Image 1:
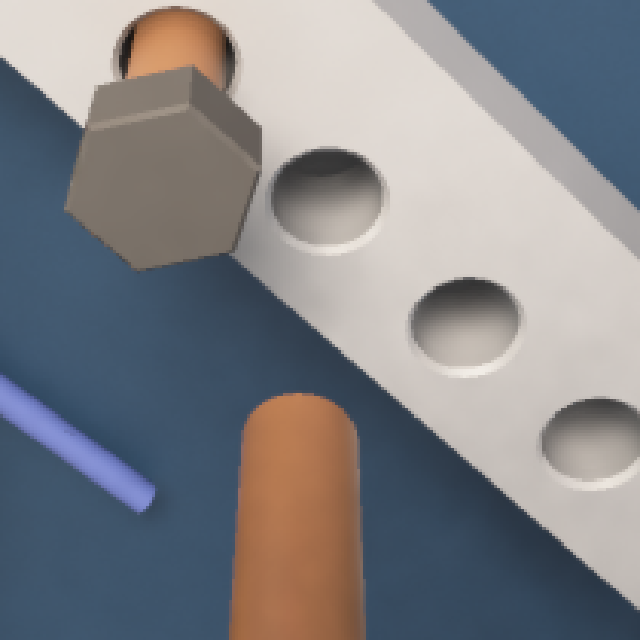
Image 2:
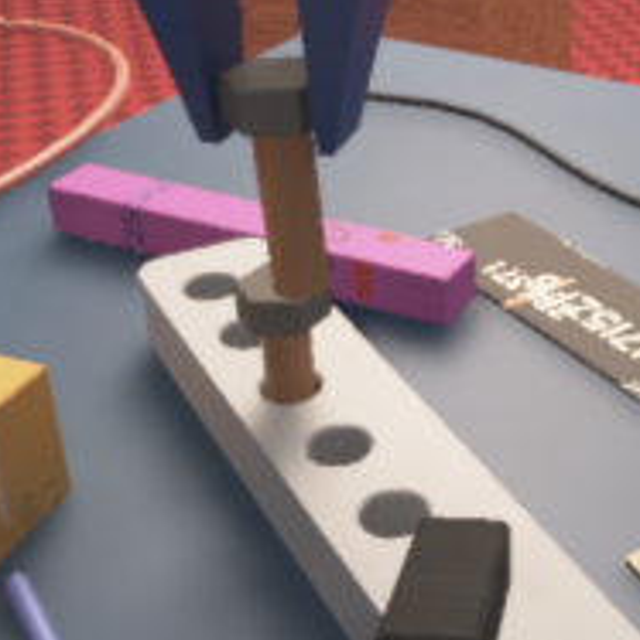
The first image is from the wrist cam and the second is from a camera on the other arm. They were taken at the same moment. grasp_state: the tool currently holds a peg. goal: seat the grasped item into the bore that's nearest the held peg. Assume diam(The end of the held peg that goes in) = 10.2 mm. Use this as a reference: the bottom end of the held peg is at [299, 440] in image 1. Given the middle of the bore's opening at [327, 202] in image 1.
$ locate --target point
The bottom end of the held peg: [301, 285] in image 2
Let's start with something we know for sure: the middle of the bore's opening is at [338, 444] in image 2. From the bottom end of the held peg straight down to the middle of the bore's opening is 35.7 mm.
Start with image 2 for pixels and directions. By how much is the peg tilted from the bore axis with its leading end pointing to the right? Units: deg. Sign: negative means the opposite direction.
2.1
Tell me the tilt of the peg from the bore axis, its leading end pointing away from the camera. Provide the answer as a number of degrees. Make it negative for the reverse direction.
-0.8
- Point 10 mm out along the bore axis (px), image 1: [332, 255]
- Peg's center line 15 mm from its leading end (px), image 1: [297, 578]
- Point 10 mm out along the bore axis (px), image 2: [335, 402]
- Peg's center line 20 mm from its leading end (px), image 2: [288, 184]
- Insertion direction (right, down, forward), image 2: [-0.04, 0.87, 0.49]
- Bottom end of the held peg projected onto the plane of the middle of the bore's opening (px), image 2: [315, 445]
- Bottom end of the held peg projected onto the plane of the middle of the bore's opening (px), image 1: [290, 211]
